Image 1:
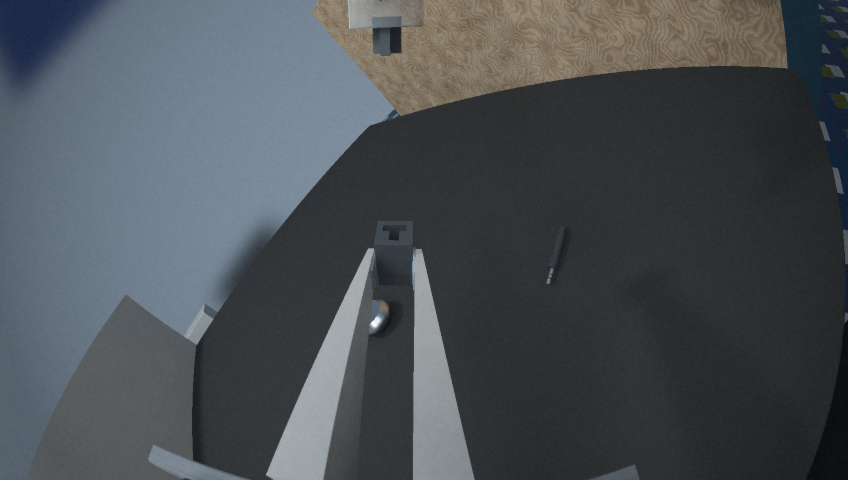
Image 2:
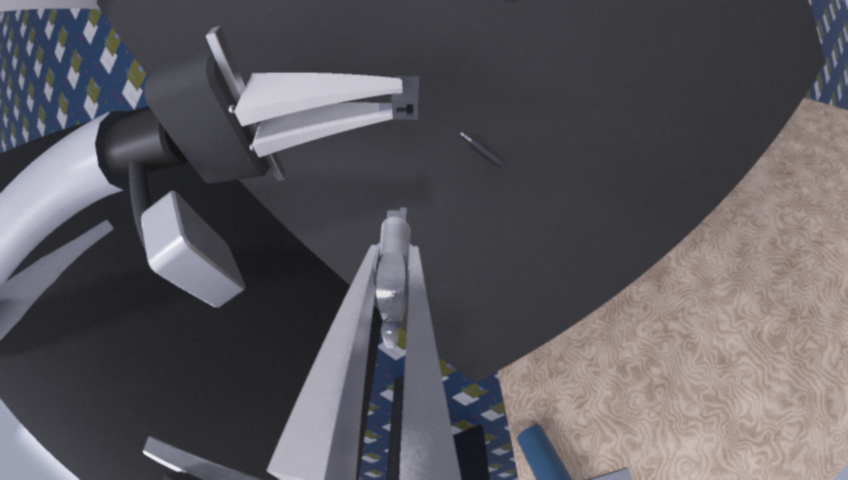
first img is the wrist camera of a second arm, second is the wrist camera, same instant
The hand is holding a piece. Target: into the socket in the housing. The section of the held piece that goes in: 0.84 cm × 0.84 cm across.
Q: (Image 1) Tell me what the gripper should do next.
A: It's lined up and straight, so slide it straight in.
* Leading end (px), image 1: [386, 54]
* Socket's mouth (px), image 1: [394, 232]
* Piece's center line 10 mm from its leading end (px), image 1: [386, 21]
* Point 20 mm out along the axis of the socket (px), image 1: [391, 189]
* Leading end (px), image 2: [397, 212]
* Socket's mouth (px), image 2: [404, 110]
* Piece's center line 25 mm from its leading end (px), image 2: [393, 265]
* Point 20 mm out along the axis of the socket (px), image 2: [402, 134]
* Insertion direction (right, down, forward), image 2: [0.02, -0.88, 0.47]
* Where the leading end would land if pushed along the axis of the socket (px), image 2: [404, 110]
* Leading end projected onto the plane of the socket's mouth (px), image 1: [394, 232]
